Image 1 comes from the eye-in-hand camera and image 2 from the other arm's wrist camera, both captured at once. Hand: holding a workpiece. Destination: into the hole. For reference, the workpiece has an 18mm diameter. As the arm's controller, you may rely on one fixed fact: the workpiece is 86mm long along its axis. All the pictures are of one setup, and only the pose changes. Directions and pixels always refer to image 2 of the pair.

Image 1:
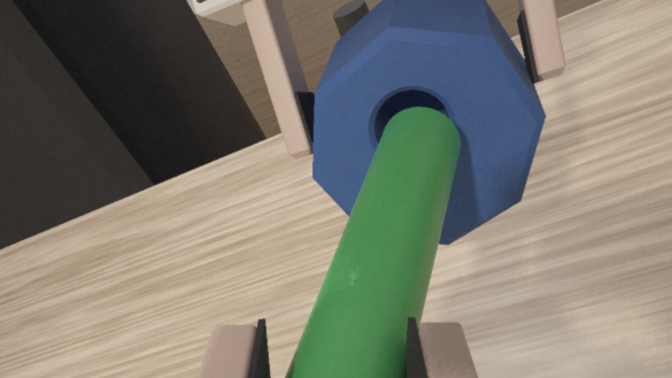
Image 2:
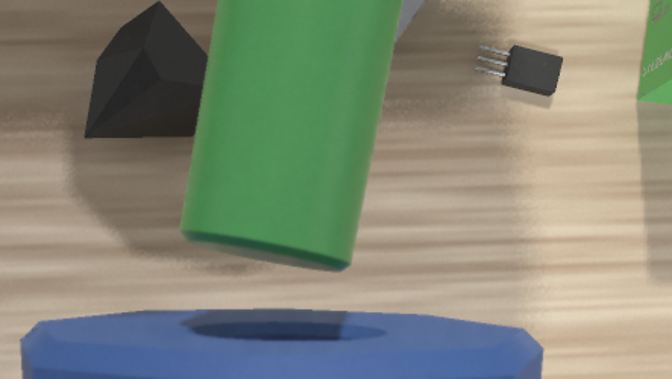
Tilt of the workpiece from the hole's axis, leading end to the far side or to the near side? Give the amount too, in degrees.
Near side, 4 degrees
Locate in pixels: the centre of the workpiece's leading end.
[264, 256]
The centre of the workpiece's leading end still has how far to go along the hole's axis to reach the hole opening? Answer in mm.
7.5 mm

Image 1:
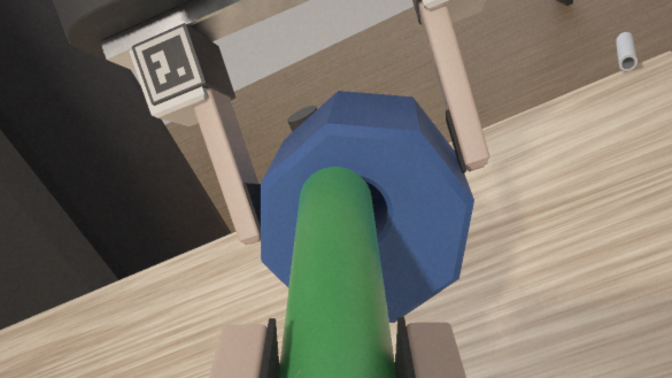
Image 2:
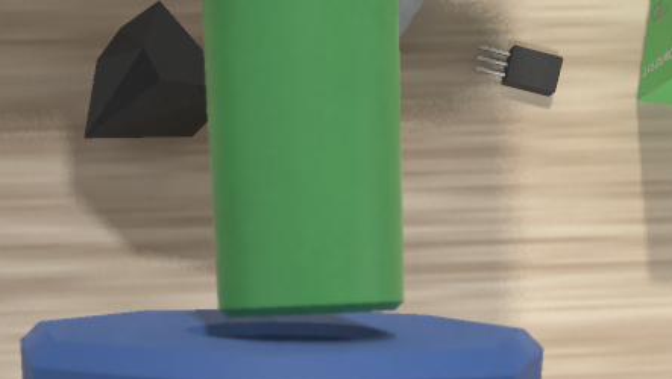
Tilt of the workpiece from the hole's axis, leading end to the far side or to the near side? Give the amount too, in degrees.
Near side, 4 degrees
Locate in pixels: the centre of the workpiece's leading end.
[311, 313]
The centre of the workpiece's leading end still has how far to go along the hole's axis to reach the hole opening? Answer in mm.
2.2 mm

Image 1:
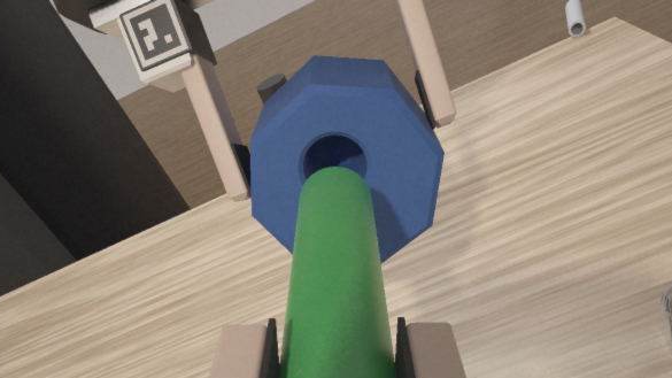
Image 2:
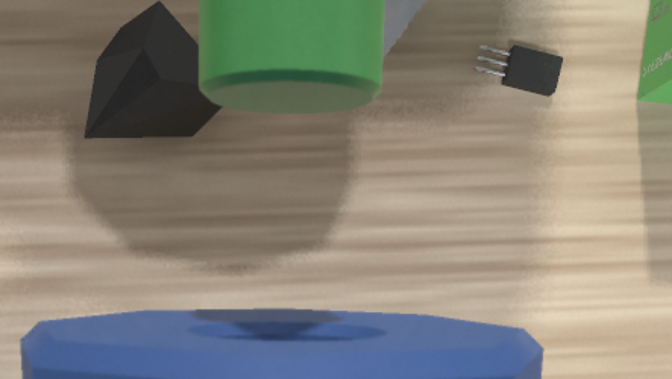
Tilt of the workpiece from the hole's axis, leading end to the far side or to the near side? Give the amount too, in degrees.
0 degrees
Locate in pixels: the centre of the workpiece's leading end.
[290, 99]
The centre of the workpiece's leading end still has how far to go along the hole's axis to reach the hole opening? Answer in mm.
22.9 mm

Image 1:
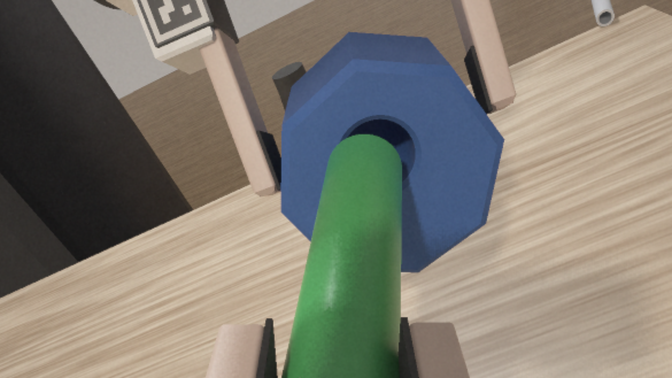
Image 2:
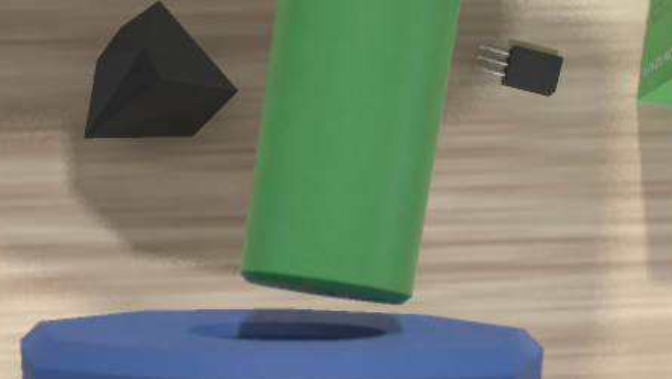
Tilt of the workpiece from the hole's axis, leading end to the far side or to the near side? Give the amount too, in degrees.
Near side, 5 degrees
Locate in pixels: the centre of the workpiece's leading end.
[324, 293]
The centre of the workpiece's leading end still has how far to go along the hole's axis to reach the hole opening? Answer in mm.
3.9 mm

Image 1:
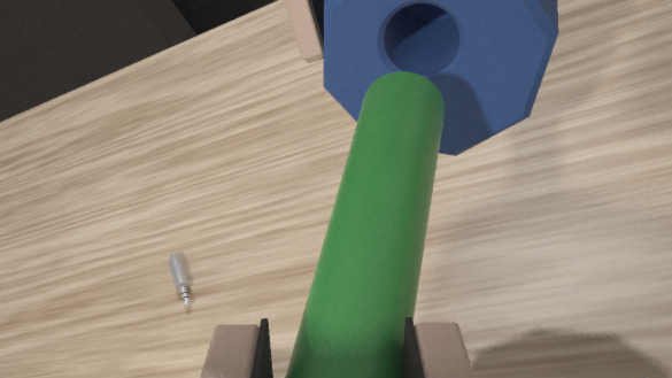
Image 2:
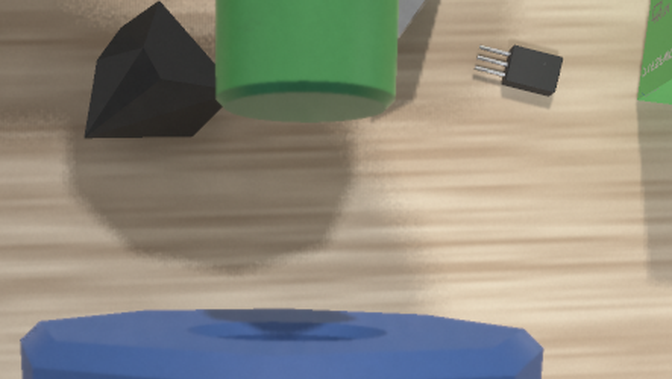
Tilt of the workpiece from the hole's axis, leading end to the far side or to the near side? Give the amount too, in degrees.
0 degrees
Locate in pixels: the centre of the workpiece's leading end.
[305, 109]
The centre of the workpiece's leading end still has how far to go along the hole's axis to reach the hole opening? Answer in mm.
22.3 mm

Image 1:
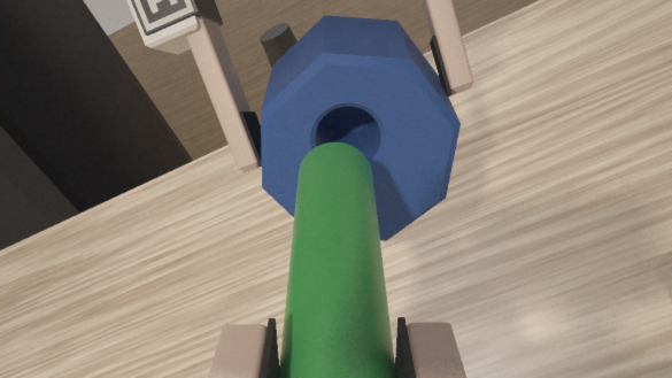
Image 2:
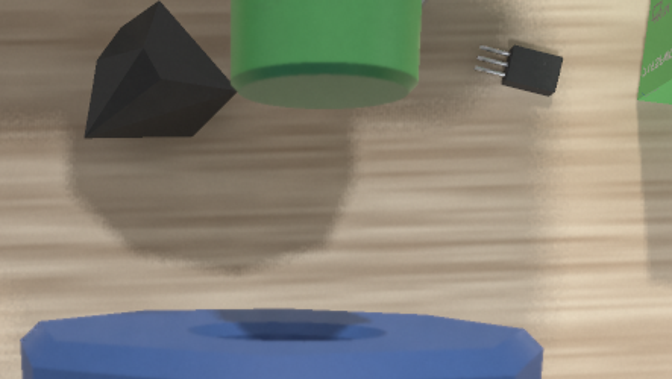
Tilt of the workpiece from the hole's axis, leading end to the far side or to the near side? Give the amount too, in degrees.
0 degrees
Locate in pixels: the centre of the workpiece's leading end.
[323, 93]
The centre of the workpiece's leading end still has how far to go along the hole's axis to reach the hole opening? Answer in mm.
23.1 mm
